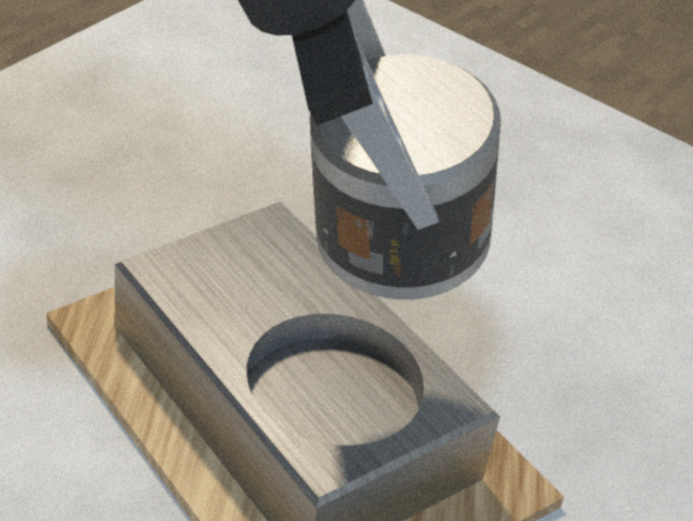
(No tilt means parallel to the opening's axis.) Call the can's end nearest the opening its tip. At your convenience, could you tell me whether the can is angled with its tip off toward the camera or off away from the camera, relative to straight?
Away
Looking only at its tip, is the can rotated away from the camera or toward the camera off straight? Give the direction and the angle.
Away from the camera, 9°
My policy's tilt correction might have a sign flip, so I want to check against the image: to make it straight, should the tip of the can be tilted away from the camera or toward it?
The tip should be tilted toward the camera.
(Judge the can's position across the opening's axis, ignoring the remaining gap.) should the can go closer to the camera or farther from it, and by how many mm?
closer to the camera, 4 mm
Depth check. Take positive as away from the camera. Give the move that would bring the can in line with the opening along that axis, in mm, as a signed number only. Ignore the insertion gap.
-4
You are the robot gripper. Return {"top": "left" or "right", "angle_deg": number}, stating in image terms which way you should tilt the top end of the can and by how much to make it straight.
{"top": "right", "angle_deg": 6}
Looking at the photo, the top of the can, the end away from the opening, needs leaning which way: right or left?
right
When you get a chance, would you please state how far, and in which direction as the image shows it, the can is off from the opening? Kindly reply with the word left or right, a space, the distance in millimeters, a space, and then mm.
right 13 mm
